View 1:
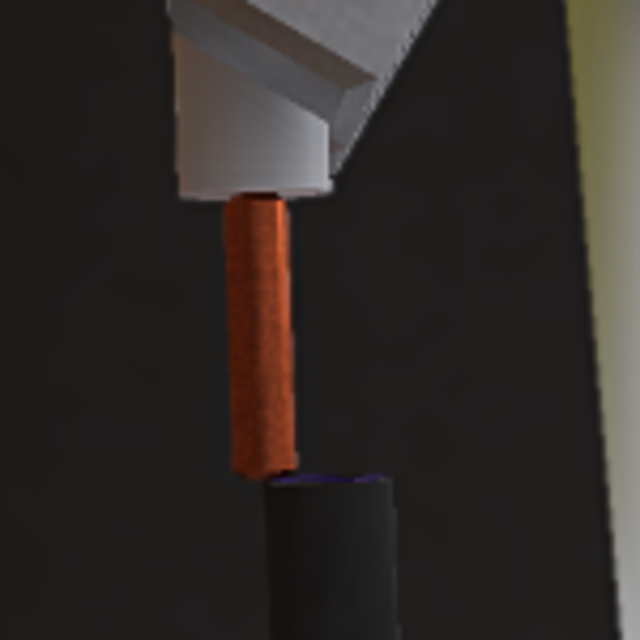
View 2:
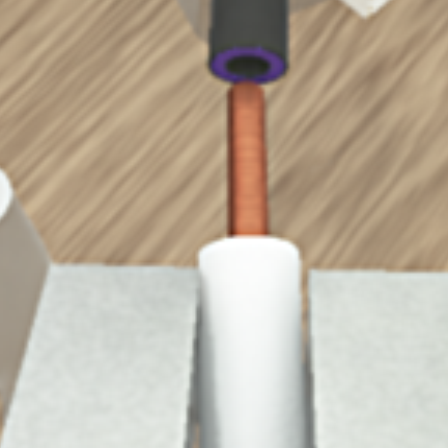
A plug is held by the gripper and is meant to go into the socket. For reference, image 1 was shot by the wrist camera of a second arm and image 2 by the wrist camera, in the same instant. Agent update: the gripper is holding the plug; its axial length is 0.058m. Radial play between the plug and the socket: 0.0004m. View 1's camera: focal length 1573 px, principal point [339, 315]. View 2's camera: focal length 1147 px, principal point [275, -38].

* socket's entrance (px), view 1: [327, 479]
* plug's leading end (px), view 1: [264, 478]
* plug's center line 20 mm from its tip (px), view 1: [253, 162]
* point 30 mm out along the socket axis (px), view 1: [311, 10]
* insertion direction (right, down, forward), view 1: [0.04, 1.00, -0.05]
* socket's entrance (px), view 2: [248, 66]
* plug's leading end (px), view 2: [245, 87]
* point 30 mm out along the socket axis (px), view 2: [238, 372]
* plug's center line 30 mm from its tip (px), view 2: [251, 387]
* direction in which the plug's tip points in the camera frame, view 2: [-0.03, -0.83, 0.56]
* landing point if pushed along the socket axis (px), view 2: [245, 85]
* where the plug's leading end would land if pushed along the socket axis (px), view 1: [264, 481]
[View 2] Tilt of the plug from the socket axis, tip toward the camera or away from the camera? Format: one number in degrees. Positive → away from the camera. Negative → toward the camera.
0
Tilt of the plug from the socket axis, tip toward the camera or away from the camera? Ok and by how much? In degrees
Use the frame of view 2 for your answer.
0°
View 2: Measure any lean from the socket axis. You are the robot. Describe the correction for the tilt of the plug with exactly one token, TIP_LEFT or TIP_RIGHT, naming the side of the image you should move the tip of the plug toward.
TIP_RIGHT
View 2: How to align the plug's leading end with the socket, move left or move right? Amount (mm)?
0 mm
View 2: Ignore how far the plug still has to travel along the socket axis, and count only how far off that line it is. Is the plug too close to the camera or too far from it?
Too far
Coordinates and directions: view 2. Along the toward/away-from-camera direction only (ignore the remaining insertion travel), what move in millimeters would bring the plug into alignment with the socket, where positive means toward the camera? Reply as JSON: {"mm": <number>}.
{"mm": 4}
